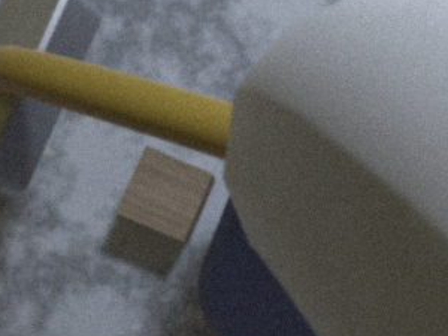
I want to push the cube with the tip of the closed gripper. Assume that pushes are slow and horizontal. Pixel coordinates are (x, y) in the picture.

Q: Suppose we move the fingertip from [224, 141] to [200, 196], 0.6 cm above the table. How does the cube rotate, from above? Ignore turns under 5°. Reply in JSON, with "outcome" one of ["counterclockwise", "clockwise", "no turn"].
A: {"outcome": "clockwise"}

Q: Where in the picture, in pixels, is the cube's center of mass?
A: [167, 196]
